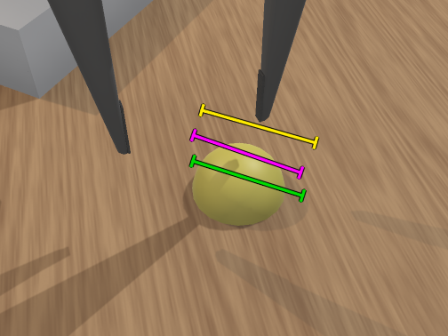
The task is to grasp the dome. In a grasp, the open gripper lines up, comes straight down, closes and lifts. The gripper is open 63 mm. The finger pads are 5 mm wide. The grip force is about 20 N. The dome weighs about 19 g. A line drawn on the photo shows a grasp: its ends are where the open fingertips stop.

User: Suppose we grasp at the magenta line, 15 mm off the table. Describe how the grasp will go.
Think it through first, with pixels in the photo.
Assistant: Open fingertips: (193, 135) and (300, 172)
Way in: clear.
The fingers overlap it by 8 mm from their tips.
They meet a corner or a slope.
That's too steep for friction to hold.
Answer: It slips out of the fingers as they lift.
